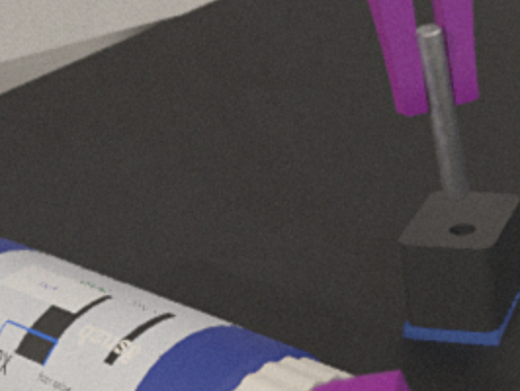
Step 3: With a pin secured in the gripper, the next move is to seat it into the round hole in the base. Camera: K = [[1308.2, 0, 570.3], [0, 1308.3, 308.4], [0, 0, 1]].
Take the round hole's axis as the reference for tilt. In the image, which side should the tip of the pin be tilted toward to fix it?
Left

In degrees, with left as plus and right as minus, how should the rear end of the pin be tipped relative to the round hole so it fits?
-4°

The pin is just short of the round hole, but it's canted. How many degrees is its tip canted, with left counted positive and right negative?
-4°

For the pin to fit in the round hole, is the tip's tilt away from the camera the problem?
Yes

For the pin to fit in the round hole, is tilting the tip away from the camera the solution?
No

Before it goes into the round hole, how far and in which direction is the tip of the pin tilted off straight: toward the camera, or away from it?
4° away from the camera

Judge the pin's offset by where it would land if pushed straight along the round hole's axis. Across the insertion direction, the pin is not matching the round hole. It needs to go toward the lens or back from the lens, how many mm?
Back from the lens, 2.3 mm.
